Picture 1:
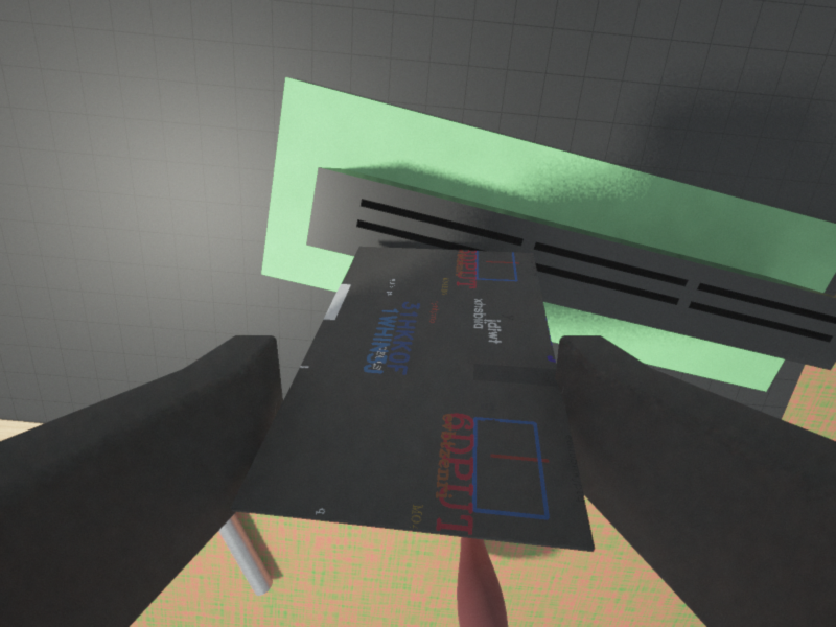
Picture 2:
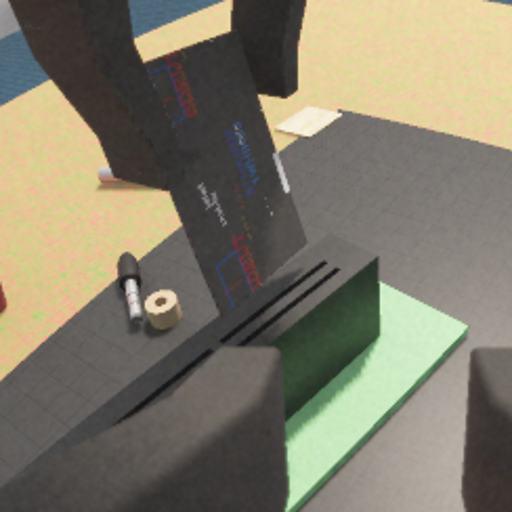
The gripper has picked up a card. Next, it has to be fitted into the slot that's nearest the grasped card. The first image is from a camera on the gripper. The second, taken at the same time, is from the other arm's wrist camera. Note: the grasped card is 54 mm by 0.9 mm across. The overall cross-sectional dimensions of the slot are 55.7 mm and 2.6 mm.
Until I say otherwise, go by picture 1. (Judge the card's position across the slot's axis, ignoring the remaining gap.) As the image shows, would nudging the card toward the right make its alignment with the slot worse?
Yes
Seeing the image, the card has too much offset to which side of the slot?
The right
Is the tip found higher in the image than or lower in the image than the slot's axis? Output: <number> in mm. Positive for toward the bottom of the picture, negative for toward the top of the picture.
0.5
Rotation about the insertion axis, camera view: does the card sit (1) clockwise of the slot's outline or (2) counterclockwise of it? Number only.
2
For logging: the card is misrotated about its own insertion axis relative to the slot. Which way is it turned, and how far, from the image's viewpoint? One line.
counterclockwise 14 degrees
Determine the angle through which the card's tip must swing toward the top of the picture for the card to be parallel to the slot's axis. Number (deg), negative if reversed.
-18
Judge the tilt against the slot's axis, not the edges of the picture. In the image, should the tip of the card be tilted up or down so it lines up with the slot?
down
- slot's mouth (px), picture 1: (437, 242)
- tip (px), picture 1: (444, 250)
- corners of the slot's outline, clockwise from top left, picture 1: (357, 219), (517, 258), (514, 265), (356, 226)
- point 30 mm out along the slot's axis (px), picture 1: (441, 260)
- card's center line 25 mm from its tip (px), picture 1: (437, 295)
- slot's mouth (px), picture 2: (276, 299)
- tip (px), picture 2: (268, 277)
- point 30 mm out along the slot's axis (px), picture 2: (264, 234)
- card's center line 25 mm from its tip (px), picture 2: (244, 215)
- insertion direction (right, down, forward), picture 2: [0.03, 0.72, 0.69]
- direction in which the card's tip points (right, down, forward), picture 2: [0.26, 0.84, 0.48]
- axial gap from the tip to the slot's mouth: 11.8 mm
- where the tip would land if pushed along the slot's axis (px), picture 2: (272, 302)
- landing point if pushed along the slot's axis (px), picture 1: (442, 244)
